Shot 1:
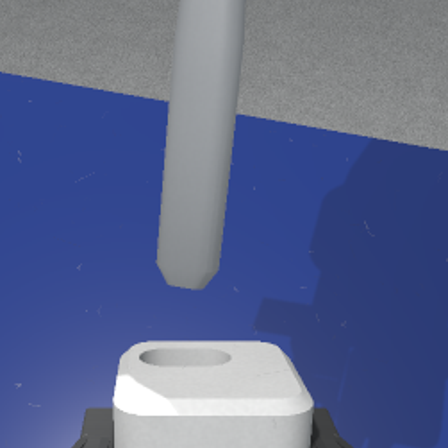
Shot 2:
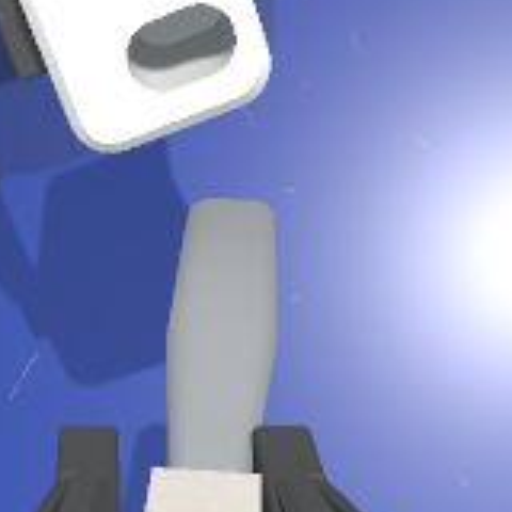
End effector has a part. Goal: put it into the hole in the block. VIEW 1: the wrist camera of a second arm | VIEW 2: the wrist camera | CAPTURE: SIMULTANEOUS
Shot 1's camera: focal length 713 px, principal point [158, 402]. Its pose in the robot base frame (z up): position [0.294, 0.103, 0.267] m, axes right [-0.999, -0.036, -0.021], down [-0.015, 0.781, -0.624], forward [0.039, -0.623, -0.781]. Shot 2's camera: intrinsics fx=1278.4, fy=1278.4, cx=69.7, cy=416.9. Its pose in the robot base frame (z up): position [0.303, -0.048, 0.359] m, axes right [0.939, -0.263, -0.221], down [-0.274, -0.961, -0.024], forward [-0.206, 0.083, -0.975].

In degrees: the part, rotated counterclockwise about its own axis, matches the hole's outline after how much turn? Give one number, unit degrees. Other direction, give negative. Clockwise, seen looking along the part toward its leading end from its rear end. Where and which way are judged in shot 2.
22
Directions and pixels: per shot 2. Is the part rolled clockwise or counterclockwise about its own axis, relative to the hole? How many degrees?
22 degrees clockwise
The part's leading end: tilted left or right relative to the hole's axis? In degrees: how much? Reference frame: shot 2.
5 degrees right
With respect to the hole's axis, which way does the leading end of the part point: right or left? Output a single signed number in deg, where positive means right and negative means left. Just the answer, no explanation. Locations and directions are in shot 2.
5
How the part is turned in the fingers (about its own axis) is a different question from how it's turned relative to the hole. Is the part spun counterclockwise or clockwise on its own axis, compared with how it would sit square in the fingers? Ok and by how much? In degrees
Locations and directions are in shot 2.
0 degrees
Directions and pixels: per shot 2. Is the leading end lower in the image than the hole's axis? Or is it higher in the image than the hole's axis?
lower
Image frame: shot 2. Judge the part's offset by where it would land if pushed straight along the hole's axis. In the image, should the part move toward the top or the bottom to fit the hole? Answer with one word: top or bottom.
top
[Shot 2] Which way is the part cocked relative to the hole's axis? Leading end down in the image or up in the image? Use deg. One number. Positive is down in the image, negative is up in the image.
-1
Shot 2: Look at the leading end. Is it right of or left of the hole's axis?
right
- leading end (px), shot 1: [185, 285]
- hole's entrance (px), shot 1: [185, 356]
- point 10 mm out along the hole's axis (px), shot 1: [185, 302]
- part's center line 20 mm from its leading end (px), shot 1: [195, 185]
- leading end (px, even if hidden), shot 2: [231, 213]
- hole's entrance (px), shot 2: [181, 48]
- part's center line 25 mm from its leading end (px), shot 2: [226, 277]
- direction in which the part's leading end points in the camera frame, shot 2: [0.14, -0.48, 0.87]
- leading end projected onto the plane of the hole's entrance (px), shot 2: [229, 198]
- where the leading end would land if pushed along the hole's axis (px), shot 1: [184, 321]
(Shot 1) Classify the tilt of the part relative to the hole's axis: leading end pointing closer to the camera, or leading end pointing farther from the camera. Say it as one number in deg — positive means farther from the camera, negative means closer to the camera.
0
